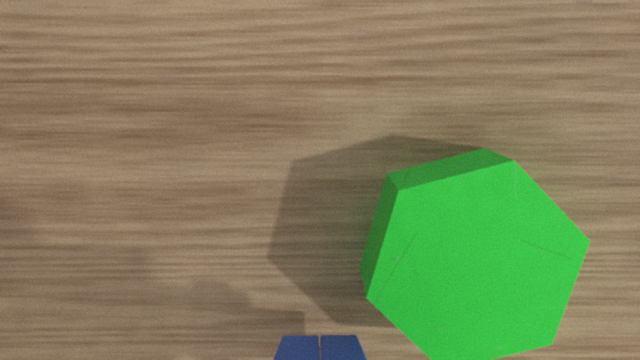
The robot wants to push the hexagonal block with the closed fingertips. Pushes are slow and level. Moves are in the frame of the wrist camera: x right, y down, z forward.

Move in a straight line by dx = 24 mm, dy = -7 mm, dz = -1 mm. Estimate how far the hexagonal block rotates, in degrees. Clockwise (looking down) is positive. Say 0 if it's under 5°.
-28

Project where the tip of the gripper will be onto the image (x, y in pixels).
(442, 324)
